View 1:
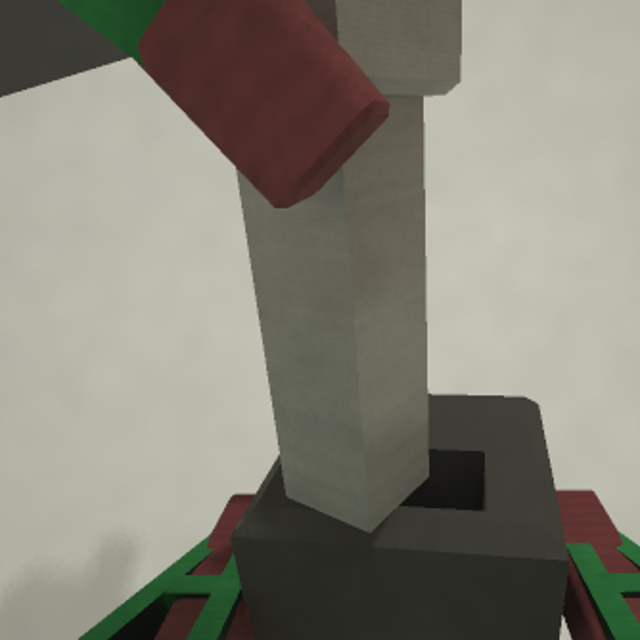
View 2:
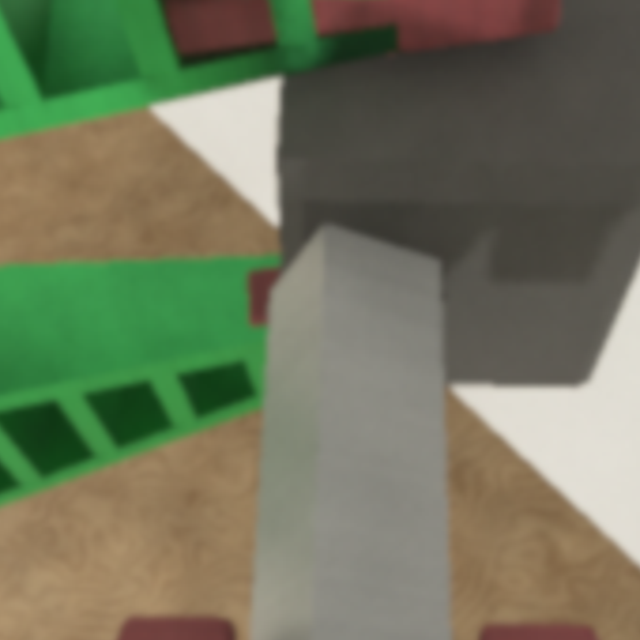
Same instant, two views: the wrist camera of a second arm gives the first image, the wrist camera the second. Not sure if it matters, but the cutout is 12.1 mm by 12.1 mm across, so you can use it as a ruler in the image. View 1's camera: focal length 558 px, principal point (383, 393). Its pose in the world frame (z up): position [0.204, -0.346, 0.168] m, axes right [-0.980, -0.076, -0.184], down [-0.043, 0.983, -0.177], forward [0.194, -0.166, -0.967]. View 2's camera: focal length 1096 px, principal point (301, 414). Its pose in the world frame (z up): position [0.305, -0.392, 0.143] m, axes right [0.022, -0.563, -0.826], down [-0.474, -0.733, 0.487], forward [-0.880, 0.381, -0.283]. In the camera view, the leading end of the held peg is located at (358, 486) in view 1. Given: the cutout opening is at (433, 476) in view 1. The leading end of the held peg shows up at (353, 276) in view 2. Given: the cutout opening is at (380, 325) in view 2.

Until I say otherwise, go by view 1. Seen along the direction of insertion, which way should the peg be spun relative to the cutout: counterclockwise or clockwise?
It should be spun counterclockwise.
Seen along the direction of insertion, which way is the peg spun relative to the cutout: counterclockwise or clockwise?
It's spun clockwise.
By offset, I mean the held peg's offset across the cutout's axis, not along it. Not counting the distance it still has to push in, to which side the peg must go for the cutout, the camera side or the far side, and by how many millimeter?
To the far side, 1.6 mm.
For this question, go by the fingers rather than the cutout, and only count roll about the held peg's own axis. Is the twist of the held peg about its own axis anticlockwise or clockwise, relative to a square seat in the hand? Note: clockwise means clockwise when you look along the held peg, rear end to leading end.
clockwise
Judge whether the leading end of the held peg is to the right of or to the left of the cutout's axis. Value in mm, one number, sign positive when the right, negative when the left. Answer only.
-8.9
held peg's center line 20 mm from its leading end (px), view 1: (345, 324)
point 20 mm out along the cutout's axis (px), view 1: (432, 316)
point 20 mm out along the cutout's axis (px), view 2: (379, 505)
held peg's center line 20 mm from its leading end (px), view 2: (350, 466)
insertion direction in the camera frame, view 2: [0.04, -0.88, 0.47]
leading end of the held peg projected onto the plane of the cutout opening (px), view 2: (353, 275)
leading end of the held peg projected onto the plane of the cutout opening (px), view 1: (358, 487)
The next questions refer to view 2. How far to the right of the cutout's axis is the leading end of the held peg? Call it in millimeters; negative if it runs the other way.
-2.7
